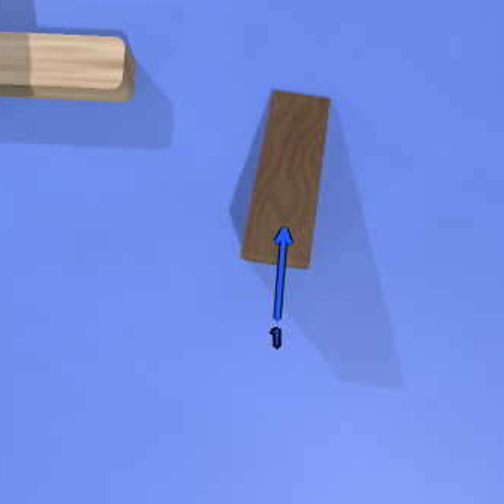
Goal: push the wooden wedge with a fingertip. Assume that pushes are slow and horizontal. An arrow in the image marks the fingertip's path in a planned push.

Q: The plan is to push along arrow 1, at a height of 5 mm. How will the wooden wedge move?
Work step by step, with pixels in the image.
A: The push goes from [277, 317] to [284, 229].
In the image, it goes mostly up.
The center of mass is at [285, 199].
The push's line passes through the center of mass.
Pushing up, through the center of mass, slides it with almost no turn.
Answer: It slides along with almost no turn.
